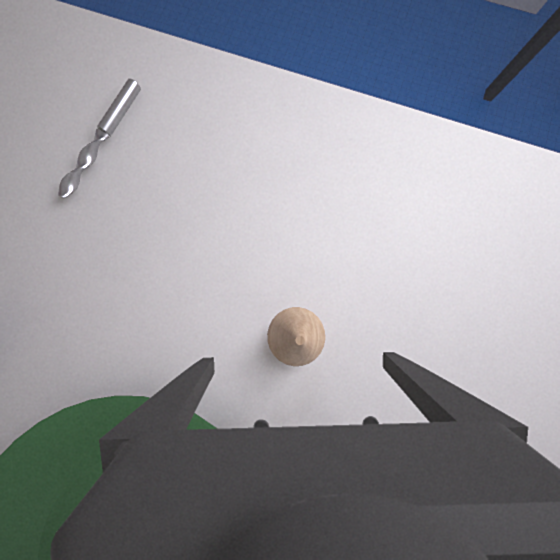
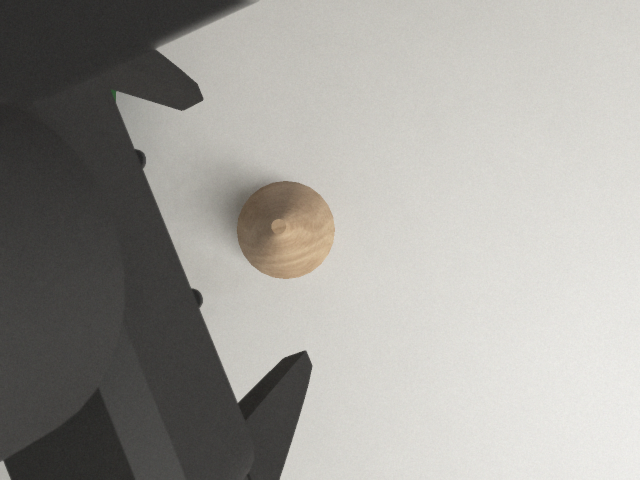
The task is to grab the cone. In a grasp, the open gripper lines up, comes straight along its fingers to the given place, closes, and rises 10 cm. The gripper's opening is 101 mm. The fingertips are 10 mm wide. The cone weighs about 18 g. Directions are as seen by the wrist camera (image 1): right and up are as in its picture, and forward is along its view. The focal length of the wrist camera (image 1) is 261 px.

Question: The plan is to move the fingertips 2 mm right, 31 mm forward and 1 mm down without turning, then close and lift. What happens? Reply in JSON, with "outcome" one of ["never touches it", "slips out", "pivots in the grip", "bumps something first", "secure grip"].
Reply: {"outcome": "slips out"}

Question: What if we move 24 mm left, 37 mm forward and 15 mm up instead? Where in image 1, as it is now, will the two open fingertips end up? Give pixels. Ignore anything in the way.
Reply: [195, 328] and [331, 324]

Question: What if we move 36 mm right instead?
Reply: [273, 364] and [442, 359]
